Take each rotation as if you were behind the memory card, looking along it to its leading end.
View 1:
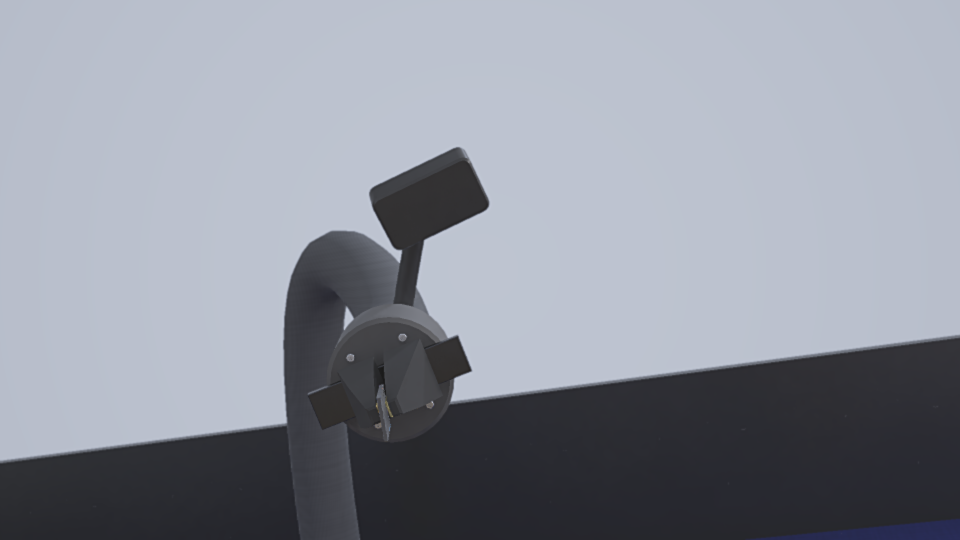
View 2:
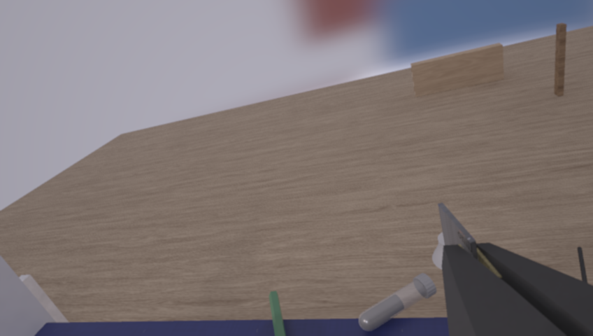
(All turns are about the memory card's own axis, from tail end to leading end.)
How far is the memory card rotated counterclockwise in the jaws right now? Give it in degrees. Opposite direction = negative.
+12.2
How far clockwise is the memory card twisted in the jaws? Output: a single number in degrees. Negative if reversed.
-12.2
